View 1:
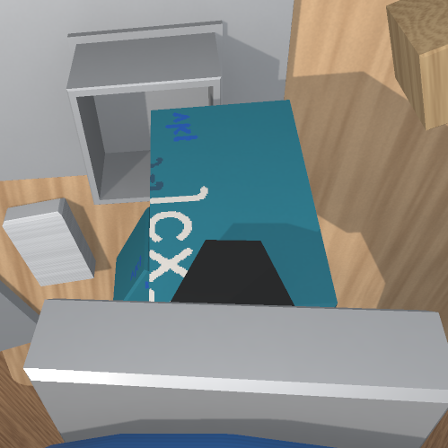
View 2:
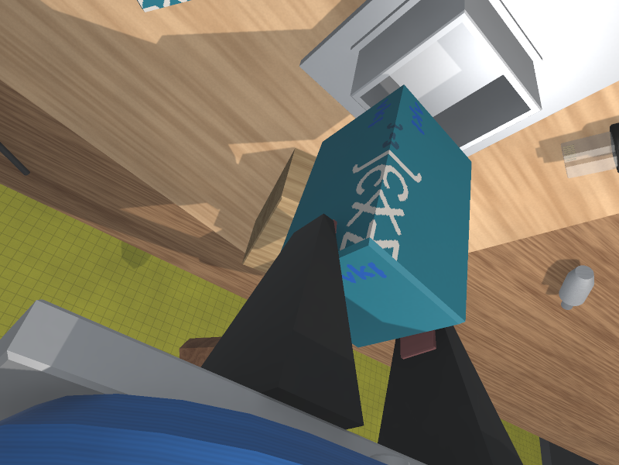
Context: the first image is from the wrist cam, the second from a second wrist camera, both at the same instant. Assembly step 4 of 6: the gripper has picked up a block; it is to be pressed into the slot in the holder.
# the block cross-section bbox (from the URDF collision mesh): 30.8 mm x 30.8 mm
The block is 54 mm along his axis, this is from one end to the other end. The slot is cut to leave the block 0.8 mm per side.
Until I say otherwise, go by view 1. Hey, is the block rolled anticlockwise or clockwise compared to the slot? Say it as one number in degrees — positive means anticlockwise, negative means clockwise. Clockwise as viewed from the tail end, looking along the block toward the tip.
0

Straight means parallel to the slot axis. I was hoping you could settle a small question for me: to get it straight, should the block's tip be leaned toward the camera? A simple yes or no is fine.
No

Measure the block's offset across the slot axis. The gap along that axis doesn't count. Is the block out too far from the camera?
No

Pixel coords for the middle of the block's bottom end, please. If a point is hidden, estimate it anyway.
(219, 154)

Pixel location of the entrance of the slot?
(150, 148)

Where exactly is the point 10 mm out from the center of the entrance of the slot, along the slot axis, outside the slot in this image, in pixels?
(150, 173)

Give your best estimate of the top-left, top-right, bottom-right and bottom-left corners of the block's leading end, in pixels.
(155, 110), (284, 100), (273, 191), (165, 198)

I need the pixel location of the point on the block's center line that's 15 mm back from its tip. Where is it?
(223, 199)

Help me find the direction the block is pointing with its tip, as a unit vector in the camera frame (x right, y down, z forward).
[0.00, -0.82, 0.58]

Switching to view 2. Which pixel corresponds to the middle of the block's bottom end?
(395, 149)

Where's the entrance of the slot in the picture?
(443, 103)

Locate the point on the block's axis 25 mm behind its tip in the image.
(382, 209)

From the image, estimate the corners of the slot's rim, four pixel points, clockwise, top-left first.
(359, 97), (462, 22), (531, 109), (429, 163)

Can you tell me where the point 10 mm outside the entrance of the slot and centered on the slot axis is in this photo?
(442, 127)

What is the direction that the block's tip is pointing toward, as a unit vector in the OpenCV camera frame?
[0.25, -0.74, 0.63]

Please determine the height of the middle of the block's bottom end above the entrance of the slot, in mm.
5.9 mm

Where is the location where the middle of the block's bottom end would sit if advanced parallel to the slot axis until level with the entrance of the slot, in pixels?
(396, 136)

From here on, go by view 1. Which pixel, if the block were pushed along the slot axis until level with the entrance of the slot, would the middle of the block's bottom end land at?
(217, 140)
